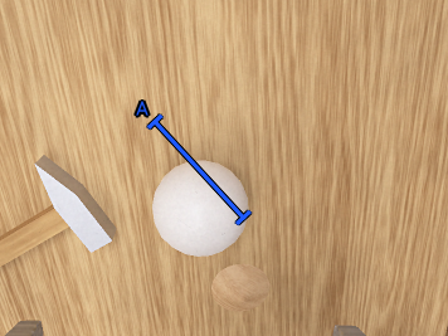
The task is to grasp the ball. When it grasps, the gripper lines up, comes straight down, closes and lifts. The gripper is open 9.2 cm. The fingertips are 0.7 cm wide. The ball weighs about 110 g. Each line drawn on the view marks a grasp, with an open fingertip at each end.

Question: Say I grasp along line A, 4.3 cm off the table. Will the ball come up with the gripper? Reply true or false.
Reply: false
